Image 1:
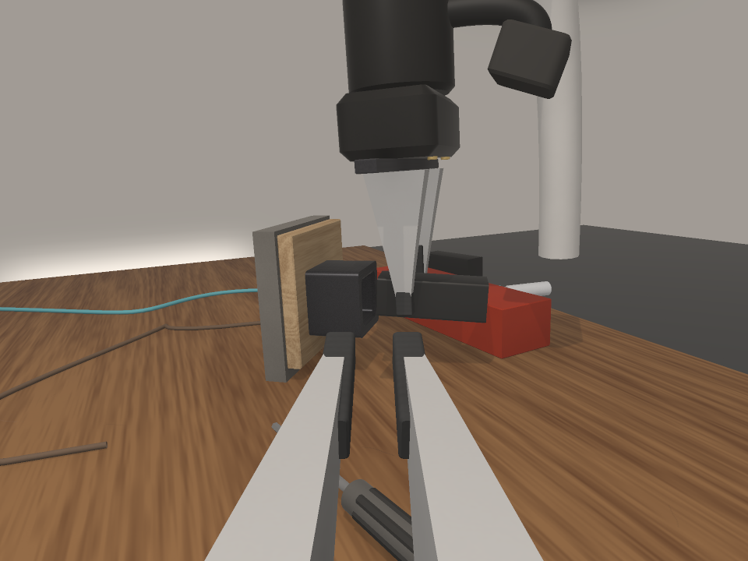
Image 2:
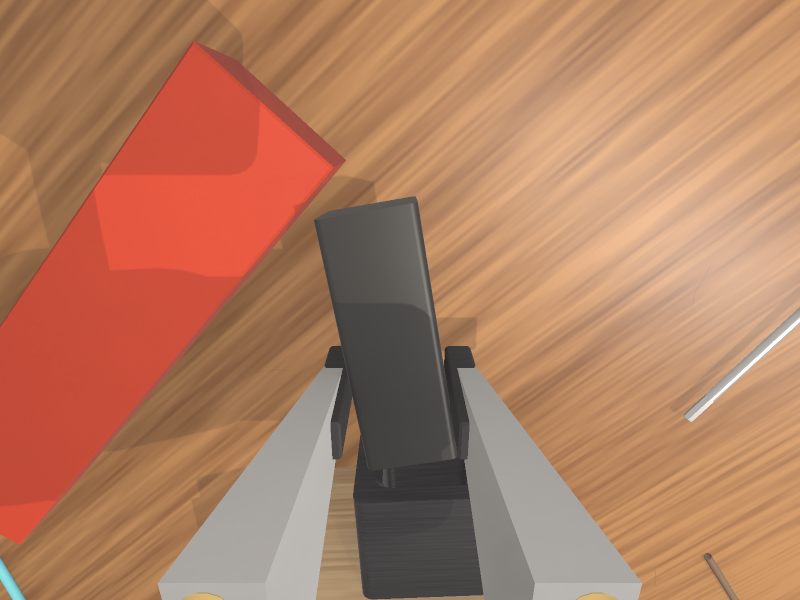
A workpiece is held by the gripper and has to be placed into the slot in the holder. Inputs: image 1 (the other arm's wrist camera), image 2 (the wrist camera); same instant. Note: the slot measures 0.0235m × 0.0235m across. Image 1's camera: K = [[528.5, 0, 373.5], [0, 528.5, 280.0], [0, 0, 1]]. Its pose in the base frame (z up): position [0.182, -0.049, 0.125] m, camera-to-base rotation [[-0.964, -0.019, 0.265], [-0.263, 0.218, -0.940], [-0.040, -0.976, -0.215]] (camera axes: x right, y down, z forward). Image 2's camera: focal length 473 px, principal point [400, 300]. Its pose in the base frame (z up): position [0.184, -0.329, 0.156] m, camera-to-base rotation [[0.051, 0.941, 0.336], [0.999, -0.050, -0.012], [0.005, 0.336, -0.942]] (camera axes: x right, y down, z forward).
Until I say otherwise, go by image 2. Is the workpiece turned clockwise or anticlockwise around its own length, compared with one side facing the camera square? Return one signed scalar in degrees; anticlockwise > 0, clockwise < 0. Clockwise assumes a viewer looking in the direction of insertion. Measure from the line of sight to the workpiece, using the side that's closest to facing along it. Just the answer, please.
-4.9
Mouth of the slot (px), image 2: [427, 449]
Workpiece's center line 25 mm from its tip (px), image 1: [423, 295]
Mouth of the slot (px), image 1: [369, 297]
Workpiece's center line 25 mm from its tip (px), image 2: [395, 349]
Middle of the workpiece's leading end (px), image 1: [379, 292]
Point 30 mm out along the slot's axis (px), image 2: [424, 346]

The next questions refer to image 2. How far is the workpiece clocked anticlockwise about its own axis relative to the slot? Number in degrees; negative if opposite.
-0.3

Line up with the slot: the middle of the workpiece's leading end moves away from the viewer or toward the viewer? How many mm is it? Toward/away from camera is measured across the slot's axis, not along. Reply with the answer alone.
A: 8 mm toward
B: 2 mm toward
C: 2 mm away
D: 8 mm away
C

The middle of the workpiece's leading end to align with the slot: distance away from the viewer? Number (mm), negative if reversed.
2
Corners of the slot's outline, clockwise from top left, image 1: [362, 282], [373, 273], [375, 312], [364, 324]
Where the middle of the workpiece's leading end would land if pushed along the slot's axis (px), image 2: [412, 455]
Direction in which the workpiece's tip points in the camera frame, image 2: [0.17, 0.95, 0.27]

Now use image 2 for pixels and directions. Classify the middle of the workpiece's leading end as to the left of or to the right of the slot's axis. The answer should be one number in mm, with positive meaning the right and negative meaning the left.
-4

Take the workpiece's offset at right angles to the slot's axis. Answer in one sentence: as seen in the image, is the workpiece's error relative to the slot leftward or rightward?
Its error is leftward.
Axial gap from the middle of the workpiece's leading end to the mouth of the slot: 5 mm
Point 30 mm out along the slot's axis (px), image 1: [421, 299]
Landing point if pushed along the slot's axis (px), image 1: [370, 292]
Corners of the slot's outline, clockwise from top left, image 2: [384, 425], [465, 421], [479, 478], [381, 482]

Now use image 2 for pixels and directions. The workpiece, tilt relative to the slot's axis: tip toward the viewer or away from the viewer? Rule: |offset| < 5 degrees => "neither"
neither

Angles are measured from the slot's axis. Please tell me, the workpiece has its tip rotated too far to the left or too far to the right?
Too far to the right.

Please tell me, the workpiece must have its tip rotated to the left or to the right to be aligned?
To the left.
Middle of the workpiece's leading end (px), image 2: [412, 439]

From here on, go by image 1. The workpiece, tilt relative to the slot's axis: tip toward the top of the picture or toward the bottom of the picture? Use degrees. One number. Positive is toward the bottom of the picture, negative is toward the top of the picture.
-2.1

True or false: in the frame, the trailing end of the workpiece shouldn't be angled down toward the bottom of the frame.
True
